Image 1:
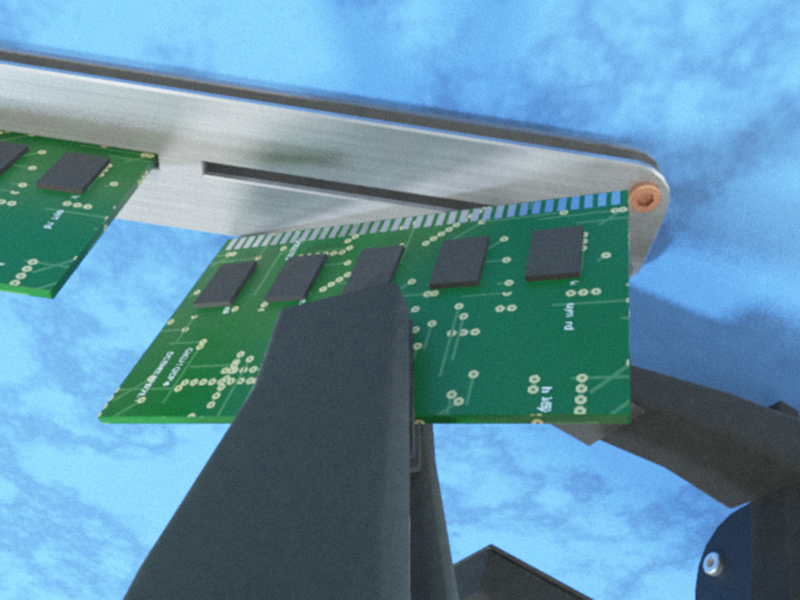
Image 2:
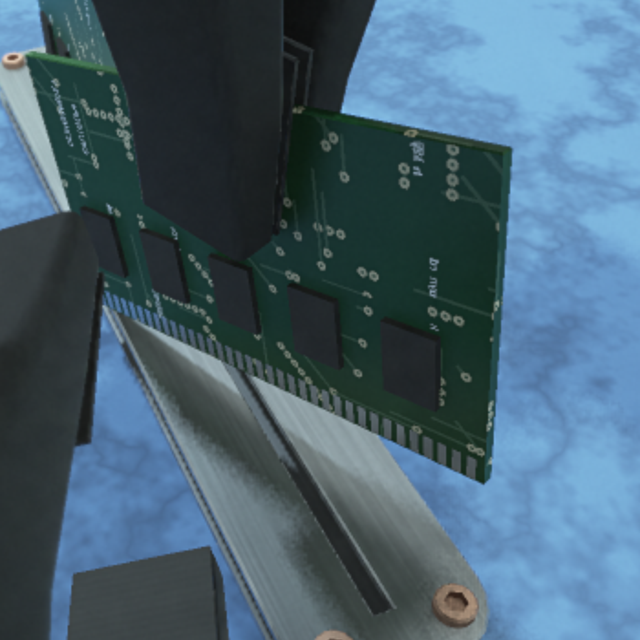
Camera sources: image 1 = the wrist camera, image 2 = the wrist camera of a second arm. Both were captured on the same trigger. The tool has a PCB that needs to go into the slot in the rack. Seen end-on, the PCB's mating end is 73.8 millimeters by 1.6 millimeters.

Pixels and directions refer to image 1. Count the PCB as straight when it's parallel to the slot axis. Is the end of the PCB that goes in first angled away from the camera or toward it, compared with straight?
toward
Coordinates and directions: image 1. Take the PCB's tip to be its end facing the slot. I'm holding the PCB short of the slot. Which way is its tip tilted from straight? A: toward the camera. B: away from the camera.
A
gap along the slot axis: 6.8 mm
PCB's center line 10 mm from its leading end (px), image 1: (391, 255)
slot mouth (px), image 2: (259, 405)
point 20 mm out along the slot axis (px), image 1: (401, 265)
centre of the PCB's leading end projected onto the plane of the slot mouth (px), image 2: (259, 404)
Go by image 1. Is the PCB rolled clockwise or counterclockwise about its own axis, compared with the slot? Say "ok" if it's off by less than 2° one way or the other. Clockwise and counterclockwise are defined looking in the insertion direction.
counterclockwise
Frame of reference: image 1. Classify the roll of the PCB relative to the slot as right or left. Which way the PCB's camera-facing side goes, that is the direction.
left
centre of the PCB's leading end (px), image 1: (405, 220)
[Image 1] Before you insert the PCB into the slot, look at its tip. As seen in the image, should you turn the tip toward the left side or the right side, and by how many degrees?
The left side, 10 degrees
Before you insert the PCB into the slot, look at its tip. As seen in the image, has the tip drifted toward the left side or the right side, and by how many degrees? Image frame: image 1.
The right side, 10 degrees
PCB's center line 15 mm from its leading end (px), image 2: (246, 293)
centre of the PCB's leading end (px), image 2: (259, 375)
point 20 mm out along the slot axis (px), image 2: (261, 311)
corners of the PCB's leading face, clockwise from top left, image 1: (234, 237), (617, 190), (618, 198), (238, 244)
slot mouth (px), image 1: (409, 200)
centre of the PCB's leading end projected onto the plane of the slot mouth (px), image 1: (408, 200)
